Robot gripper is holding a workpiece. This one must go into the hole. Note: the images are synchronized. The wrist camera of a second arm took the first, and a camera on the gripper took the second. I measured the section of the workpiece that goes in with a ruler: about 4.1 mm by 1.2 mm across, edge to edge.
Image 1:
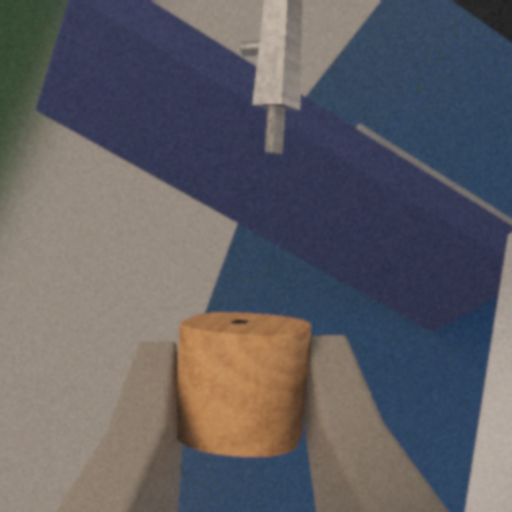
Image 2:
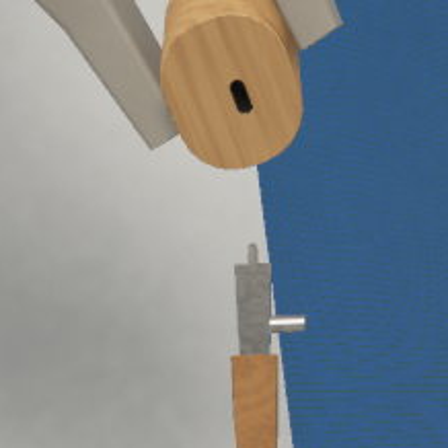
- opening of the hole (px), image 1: (240, 321)
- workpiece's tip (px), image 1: (273, 152)
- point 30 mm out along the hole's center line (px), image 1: (253, 94)
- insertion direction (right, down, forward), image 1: [-0.05, 0.97, 0.23]
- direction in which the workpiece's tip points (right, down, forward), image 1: [-0.05, 0.97, 0.23]
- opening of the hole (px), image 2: (241, 97)
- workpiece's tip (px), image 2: (252, 256)
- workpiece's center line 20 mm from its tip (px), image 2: (254, 355)
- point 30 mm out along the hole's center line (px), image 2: (242, 221)
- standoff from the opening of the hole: 0.024 m
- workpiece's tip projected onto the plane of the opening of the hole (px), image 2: (250, 159)
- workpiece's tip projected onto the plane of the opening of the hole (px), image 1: (263, 315)
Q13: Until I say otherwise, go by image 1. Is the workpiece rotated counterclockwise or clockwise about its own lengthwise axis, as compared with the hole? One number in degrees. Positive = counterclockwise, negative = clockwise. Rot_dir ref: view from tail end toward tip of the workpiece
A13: -18
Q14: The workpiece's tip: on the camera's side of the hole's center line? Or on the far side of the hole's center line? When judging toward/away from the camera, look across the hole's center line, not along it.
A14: far side
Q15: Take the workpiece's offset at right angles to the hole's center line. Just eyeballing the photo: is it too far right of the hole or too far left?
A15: It's too far right.
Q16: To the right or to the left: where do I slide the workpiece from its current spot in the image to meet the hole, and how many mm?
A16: To the left, 3 mm
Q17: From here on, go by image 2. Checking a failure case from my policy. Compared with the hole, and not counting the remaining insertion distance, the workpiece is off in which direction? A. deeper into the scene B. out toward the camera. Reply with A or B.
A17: A
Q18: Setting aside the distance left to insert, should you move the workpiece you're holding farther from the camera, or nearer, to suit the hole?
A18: Nearer
